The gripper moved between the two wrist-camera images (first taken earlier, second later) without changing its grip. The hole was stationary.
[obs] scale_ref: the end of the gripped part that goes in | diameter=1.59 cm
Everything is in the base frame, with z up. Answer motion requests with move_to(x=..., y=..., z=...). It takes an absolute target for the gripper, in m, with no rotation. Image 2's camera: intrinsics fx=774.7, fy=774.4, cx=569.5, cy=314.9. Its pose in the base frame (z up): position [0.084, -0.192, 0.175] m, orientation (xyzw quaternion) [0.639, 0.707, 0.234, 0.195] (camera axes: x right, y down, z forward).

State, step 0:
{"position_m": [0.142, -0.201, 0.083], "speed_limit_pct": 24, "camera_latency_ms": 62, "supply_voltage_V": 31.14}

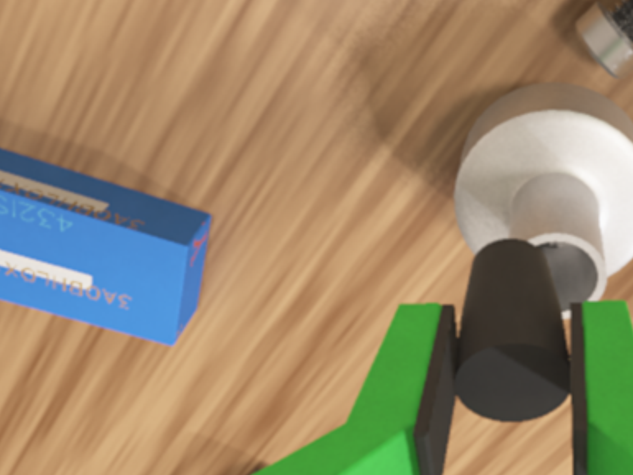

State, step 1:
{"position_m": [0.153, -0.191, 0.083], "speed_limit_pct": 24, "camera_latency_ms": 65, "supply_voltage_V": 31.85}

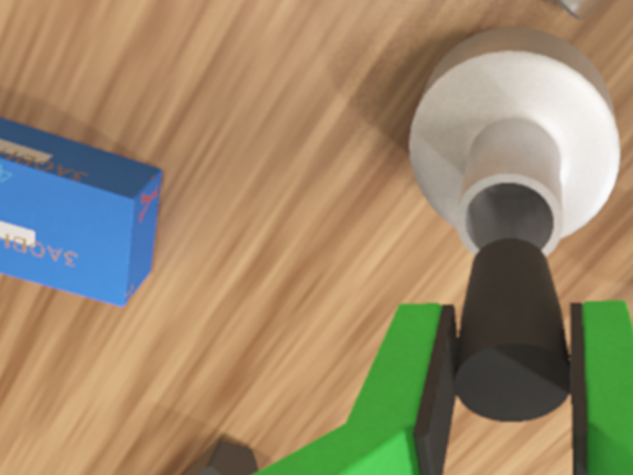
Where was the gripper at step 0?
[0.142, -0.201, 0.083]
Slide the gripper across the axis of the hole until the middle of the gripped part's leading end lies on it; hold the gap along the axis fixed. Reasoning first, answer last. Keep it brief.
Now at [0.153, -0.191, 0.083]
Move by [0.002, -0.001, 0.000]
x: 0.153 + 0.002 = 0.155
y: -0.191 - 0.001 = -0.192
z: 0.083 + 0.000 = 0.083
Final answer: move_to(x=0.155, y=-0.192, z=0.083)
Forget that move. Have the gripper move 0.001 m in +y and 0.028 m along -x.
move_to(x=0.125, y=-0.190, z=0.083)
